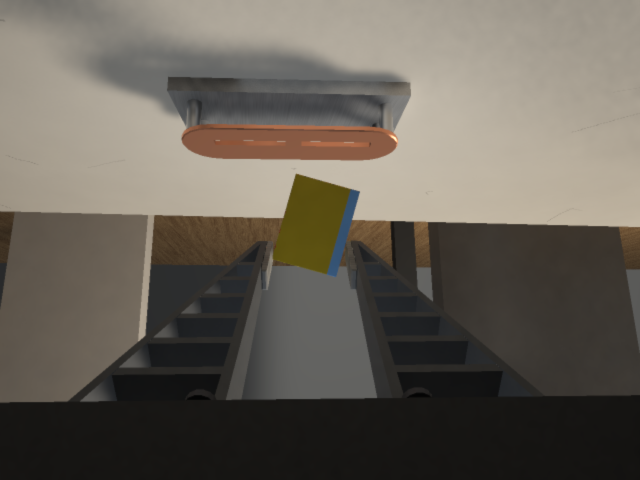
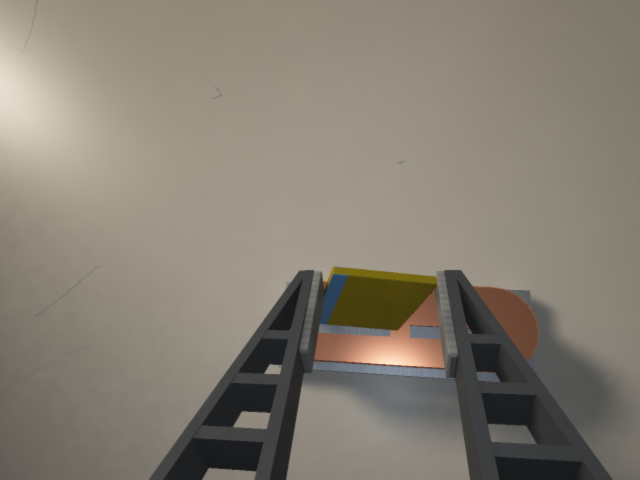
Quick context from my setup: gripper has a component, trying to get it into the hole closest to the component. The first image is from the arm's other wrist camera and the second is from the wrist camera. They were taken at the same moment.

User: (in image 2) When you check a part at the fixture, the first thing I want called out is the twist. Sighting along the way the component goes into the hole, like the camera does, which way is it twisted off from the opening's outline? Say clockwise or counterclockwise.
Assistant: counterclockwise
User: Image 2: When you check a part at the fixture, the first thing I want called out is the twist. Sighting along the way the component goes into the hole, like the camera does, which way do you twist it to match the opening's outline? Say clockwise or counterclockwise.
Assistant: clockwise
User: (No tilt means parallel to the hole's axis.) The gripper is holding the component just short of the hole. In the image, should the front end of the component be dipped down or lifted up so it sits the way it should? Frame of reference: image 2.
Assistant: up
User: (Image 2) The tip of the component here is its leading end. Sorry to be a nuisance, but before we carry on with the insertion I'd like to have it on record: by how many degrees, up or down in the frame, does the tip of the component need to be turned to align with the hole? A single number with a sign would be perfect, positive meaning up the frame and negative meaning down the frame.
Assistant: +11°
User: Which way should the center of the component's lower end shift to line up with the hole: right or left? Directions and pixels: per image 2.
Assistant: left
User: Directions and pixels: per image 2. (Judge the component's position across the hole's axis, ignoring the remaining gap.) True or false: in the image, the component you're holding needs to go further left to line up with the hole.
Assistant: True
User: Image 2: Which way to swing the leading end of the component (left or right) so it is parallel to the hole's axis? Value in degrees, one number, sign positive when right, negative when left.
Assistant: +17
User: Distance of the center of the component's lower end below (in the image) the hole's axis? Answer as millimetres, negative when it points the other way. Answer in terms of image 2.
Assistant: +0.9
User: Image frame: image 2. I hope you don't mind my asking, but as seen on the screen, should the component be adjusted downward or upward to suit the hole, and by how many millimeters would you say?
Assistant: Upward, 0.9 mm
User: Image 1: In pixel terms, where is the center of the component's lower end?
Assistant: [327, 182]
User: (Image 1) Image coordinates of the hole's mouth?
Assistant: [336, 144]
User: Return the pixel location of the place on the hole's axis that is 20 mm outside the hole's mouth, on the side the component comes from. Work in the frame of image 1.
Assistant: [337, 195]
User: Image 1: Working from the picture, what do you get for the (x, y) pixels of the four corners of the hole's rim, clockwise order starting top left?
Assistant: [301, 141], [371, 142], [369, 147], [301, 146]
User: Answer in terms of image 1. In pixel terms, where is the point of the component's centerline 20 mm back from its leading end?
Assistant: [312, 236]
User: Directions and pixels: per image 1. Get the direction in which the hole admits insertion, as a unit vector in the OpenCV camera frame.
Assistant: [-0.01, -0.98, 0.22]
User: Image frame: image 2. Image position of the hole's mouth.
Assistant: [349, 328]
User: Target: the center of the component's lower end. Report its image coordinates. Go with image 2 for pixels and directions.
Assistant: [356, 323]
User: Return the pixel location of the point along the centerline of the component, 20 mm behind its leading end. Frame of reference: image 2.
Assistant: [373, 296]
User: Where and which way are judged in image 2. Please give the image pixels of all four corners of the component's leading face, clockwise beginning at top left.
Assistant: [314, 316], [397, 323], [397, 330], [314, 323]
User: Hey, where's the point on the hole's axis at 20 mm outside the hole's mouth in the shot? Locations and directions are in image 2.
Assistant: [343, 318]
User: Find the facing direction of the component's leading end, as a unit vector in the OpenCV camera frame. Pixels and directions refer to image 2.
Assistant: [-0.14, 0.50, 0.85]
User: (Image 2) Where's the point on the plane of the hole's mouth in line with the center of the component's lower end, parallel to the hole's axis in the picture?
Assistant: [360, 330]
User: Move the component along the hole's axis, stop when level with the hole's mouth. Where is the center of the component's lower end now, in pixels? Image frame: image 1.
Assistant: [327, 143]
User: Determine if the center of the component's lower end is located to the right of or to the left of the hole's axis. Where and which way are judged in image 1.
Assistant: left
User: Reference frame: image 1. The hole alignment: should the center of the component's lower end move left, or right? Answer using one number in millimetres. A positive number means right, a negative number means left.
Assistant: +3.3
